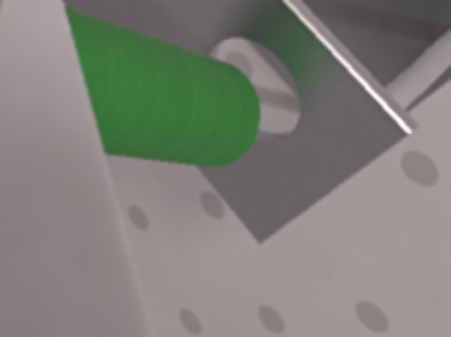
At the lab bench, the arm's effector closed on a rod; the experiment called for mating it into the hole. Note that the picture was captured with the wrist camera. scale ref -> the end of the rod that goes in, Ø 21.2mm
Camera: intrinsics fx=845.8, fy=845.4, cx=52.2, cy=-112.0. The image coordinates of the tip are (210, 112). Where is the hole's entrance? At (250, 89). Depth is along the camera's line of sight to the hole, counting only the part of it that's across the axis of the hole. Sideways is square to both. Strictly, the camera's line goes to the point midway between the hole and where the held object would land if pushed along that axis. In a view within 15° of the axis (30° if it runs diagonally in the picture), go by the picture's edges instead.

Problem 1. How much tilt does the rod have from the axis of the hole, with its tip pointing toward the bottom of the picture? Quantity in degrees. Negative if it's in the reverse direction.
19
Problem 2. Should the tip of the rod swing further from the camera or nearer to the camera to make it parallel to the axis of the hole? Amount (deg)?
29 degrees nearer
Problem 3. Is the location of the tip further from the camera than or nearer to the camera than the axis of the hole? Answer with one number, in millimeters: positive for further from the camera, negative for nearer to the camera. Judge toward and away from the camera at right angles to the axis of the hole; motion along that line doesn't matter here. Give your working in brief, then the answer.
Tip at (210, 112), hole at (250, 89)
Gap along the axis ≈ 7.9 mm
Pushed straight in, it lands at (233, 96)
Its miss has a component of 18.1 px further from the camera
Scale that way ≈ 3.47 px/mm
Offset = 18.1 / 3.47 = 5.2 mm
Final answer: 5.2
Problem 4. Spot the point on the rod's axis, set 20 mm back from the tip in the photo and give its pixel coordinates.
(162, 101)
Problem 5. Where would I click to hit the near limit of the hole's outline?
(283, 65)
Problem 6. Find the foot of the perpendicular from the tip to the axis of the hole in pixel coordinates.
(228, 106)
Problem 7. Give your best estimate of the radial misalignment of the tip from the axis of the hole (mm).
5.3
